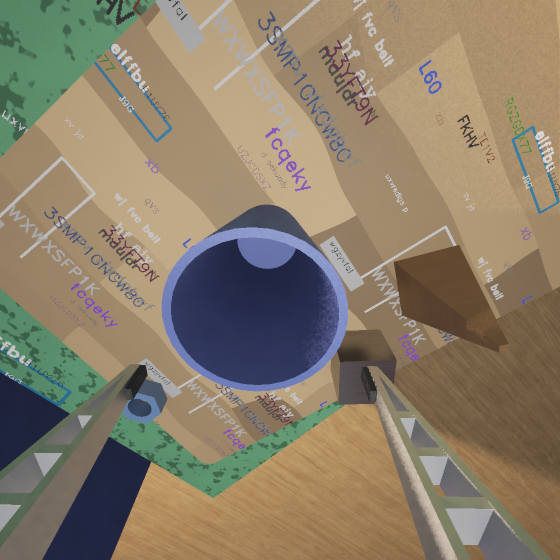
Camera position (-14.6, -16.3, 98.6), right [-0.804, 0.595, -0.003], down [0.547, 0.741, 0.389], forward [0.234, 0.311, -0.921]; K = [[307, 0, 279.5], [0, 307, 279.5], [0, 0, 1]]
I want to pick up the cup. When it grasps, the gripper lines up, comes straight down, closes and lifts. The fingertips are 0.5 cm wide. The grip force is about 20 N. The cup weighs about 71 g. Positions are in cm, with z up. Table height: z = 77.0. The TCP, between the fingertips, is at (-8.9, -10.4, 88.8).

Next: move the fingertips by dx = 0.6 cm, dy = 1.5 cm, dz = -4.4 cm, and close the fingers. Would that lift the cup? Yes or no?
No

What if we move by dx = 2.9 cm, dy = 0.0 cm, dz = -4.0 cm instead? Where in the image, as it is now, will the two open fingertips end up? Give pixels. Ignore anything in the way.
(138, 346) and (296, 348)

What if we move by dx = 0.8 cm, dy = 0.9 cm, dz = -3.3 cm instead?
(175, 345) and (341, 347)

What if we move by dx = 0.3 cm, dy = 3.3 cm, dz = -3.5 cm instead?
(214, 370) and (371, 371)

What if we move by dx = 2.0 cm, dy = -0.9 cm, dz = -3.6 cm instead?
(134, 329) and (300, 331)

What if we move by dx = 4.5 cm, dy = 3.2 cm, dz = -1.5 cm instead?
(142, 432) and (309, 434)

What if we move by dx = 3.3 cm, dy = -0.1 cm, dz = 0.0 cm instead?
(90, 405) and (291, 407)

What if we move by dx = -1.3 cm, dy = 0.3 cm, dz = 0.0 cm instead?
(176, 358) and (393, 359)

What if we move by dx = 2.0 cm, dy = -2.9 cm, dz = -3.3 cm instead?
(103, 305) and (279, 306)
